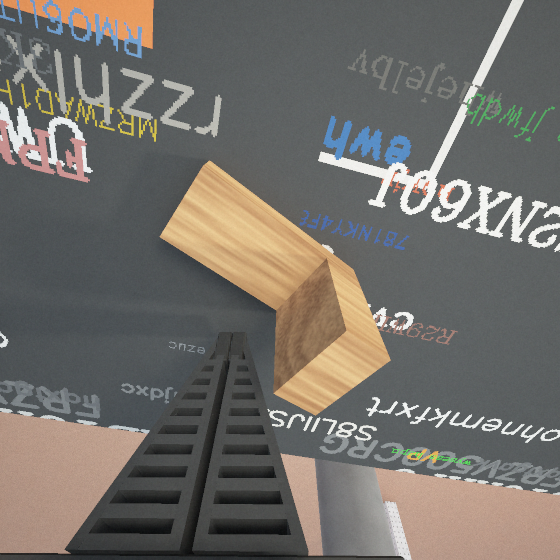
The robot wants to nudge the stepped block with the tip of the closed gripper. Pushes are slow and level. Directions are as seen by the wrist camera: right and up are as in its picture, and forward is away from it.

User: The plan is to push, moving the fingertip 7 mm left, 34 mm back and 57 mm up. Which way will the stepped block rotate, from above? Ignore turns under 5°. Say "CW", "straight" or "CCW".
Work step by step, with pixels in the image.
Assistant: The push goes from (234, 341) to (204, 220).
In the image, it goes mostly up.
The center of mass is at (290, 289). Projected to the push's height, it's at (290, 276).
The push's line passes left of the center of mass.
Pushing up, left of the center of mass, turns it clockwise.
Answer: CW

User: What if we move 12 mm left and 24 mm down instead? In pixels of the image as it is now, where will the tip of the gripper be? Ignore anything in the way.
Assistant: (211, 387)

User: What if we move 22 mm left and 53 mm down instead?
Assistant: (191, 442)

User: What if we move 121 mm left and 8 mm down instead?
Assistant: (3, 356)

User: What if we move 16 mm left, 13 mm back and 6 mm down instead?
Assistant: (197, 358)
